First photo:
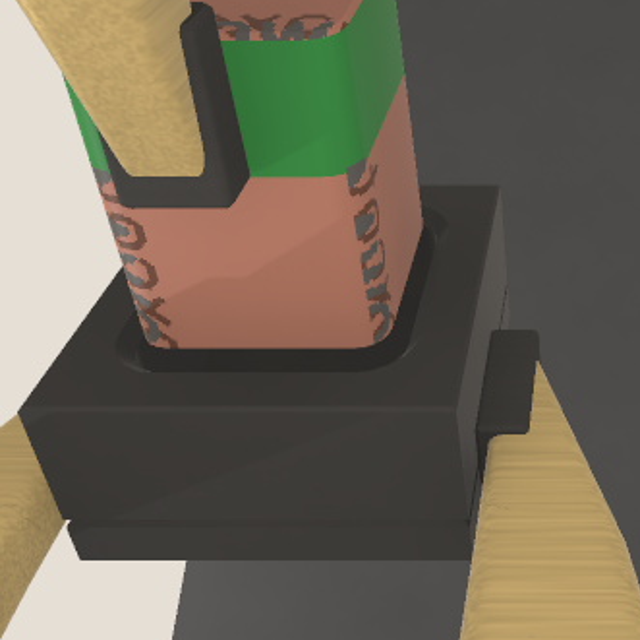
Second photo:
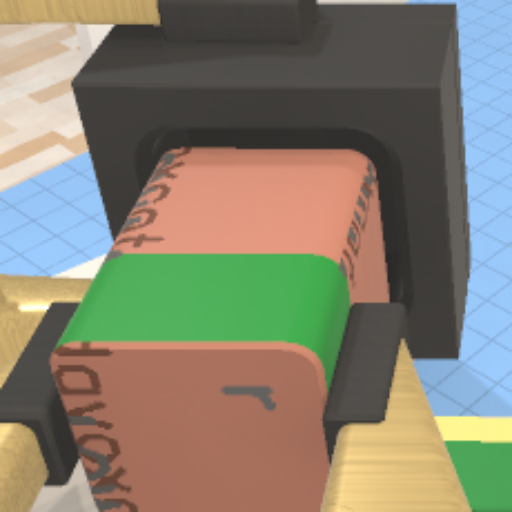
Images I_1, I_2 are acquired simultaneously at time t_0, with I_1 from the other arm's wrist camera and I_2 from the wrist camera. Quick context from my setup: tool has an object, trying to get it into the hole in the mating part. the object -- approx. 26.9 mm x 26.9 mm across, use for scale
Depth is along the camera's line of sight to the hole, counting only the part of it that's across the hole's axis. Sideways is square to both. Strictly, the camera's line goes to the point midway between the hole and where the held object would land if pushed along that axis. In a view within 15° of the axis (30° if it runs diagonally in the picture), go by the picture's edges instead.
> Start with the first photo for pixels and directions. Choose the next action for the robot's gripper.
It's lined up and straight, so guide it straight in.

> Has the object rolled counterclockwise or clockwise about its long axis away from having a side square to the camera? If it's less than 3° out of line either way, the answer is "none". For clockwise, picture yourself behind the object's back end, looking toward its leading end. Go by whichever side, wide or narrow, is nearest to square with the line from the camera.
Clockwise
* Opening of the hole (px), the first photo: (295, 278)
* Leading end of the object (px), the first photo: (295, 277)
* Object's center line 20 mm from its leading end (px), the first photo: (264, 127)
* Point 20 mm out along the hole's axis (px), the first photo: (264, 128)
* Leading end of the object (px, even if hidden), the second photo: (279, 234)
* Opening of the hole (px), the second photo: (279, 233)
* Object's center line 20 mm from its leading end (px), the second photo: (241, 338)
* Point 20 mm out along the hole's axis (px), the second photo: (241, 337)
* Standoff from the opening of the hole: 0.2 mm
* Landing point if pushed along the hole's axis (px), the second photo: (279, 233)
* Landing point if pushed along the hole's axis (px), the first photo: (295, 278)
